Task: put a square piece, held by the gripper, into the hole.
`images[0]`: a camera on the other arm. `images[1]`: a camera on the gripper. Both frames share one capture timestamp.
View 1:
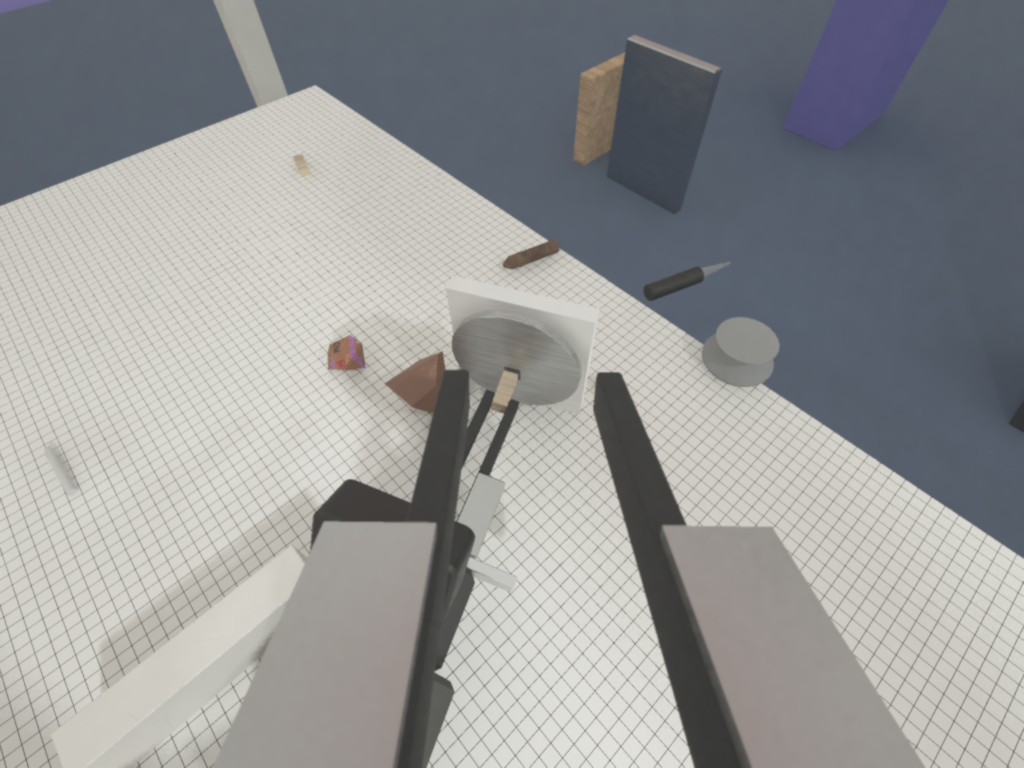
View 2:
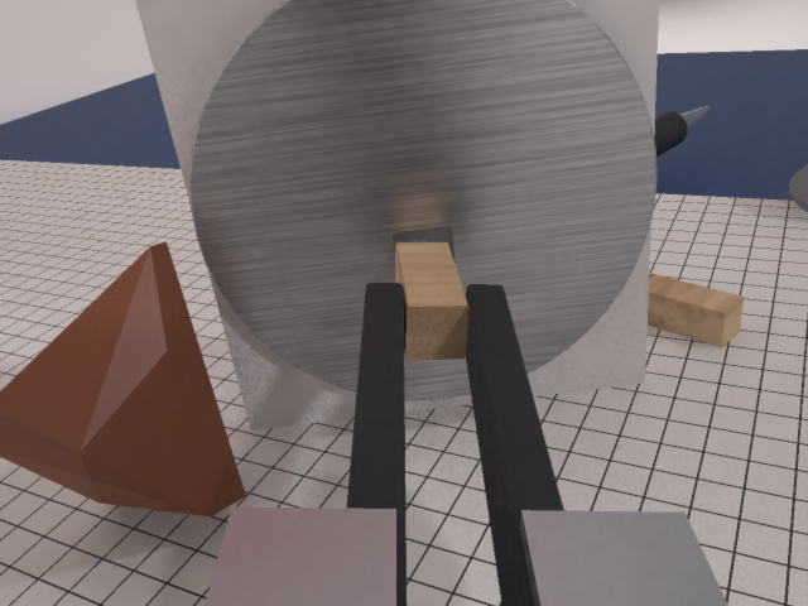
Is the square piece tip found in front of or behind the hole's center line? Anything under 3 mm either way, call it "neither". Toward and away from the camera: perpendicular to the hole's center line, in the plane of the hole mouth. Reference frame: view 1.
neither
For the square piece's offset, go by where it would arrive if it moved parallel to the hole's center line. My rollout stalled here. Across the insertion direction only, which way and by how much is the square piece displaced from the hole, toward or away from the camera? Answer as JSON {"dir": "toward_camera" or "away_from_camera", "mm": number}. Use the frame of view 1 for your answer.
{"dir": "away_from_camera", "mm": 1}
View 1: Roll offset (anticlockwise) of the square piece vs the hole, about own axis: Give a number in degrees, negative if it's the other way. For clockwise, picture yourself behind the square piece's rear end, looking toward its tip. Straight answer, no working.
-8.0
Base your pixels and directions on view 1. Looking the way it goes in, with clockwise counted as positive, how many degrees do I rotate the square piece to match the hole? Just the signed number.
-8.0
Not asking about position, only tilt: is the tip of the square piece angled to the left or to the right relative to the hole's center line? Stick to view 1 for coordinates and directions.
Left
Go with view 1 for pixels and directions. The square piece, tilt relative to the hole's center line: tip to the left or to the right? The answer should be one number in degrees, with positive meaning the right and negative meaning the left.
-2.5
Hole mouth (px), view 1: [512, 373]
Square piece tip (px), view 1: [510, 376]
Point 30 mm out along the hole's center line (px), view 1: [497, 410]
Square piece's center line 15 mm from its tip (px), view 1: [503, 394]
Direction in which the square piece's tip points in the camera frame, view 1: [0.28, -0.79, 0.55]
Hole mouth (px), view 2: [424, 256]
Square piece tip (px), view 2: [421, 266]
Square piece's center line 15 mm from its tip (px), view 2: [429, 303]
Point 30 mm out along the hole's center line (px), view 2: [436, 334]
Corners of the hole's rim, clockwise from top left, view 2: [391, 232], [451, 225], [456, 278], [399, 285]
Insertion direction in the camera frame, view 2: [-0.04, -0.47, 0.88]
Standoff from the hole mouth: 2 mm
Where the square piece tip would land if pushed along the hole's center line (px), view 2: [420, 261]
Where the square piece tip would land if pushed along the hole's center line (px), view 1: [511, 374]
